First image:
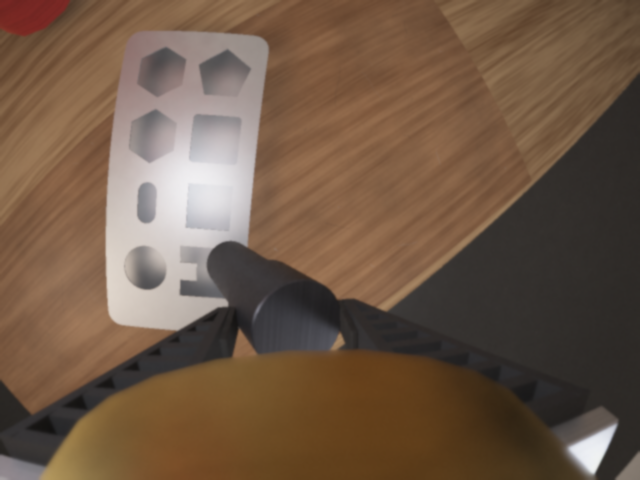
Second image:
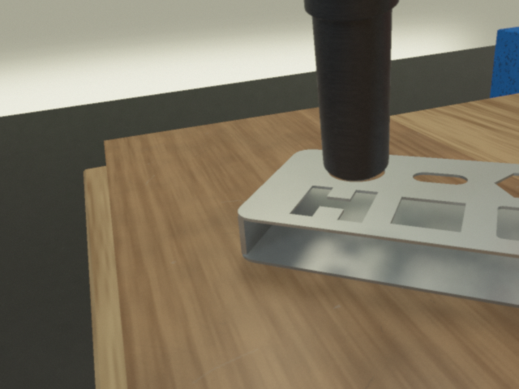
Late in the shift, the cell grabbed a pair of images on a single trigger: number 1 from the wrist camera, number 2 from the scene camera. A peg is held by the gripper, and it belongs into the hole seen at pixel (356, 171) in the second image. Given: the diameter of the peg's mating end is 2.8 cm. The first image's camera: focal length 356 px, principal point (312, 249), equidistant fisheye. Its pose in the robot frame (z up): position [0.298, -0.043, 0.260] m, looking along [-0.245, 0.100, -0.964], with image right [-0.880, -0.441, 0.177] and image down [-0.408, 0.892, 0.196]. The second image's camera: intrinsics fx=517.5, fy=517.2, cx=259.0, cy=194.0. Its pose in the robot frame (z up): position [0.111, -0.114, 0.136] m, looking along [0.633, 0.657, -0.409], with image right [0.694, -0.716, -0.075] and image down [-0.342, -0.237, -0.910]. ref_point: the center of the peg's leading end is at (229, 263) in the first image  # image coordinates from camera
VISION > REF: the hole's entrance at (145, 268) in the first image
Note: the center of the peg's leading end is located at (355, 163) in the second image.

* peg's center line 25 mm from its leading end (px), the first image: (239, 273)
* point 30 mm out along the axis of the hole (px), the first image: (132, 280)
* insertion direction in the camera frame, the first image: [-0.18, -0.20, 0.96]
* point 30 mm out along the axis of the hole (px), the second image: (356, 119)
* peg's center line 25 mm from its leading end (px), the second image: (354, 114)
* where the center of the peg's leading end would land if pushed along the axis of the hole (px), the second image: (355, 221)
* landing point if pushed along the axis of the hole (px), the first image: (231, 253)

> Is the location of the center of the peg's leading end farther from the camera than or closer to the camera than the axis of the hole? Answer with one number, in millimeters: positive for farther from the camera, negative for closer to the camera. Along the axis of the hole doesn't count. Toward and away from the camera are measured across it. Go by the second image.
-62

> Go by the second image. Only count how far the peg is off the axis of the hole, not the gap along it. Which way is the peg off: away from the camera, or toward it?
toward

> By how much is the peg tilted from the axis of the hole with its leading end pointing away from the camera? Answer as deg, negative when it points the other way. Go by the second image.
15

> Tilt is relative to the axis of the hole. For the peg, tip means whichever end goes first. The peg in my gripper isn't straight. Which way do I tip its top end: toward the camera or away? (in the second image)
Away from the camera.

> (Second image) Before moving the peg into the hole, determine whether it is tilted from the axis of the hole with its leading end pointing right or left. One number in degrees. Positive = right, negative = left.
1
